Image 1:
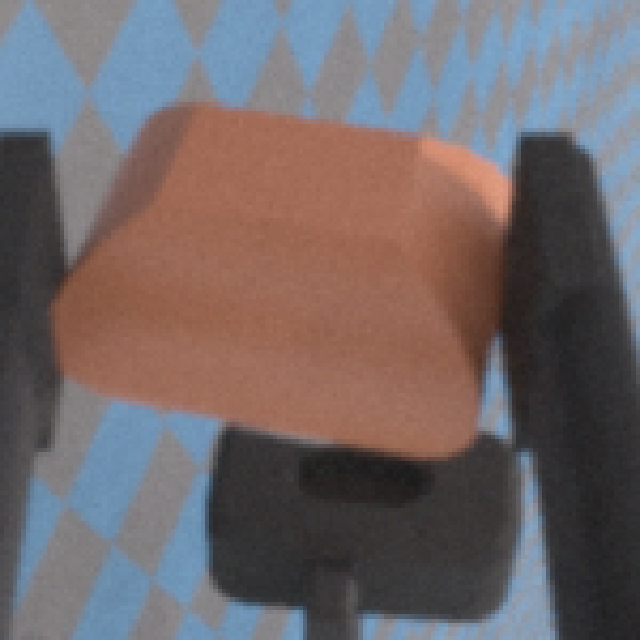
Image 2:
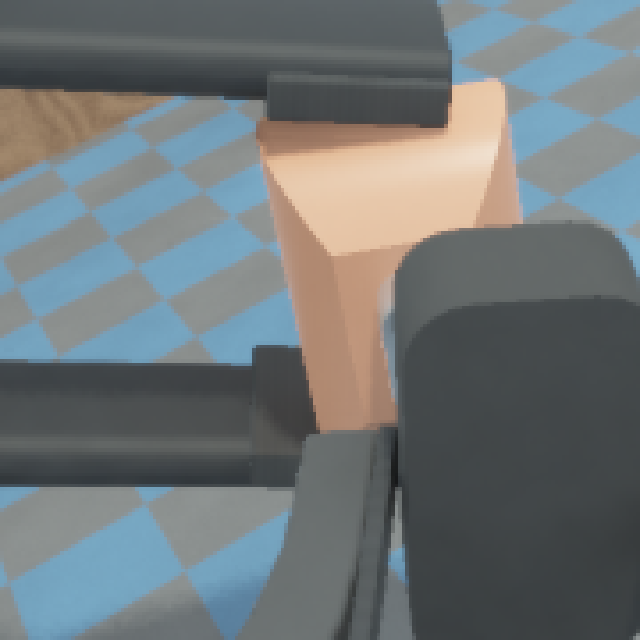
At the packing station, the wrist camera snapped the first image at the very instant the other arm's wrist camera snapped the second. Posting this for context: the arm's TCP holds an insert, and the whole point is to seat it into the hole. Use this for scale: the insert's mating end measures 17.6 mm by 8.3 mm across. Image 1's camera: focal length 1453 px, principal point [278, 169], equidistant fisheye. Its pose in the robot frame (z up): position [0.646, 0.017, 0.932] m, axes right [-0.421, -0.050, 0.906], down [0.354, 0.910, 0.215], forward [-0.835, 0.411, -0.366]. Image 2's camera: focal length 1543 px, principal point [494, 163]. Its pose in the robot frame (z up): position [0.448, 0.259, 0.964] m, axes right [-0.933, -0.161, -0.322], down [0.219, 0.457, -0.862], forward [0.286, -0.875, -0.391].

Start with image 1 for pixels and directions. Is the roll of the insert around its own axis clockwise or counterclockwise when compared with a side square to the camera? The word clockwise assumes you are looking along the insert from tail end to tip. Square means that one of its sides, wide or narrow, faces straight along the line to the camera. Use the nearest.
clockwise
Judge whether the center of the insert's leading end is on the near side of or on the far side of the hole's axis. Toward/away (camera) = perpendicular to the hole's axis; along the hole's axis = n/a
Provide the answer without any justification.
near side
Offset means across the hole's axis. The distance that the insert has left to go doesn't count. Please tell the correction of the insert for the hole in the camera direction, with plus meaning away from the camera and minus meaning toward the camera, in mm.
+7.4 mm
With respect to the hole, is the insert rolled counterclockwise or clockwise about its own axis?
clockwise
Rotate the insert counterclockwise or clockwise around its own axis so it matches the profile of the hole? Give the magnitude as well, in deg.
7.0° counterclockwise
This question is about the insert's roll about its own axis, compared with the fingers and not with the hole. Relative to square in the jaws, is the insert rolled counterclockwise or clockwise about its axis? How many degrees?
13.1° clockwise
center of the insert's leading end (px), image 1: [290, 412]
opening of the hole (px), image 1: [360, 474]
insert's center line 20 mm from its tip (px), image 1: [291, 294]
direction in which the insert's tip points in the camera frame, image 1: [0.00, 0.76, 0.65]
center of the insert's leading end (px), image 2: [421, 362]
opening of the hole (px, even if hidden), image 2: [515, 402]
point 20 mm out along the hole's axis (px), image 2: [491, 300]
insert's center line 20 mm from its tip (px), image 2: [408, 275]
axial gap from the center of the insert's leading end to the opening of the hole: 21.5 mm
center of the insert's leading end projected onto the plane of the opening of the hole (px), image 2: [439, 476]
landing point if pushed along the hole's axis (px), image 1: [289, 516]
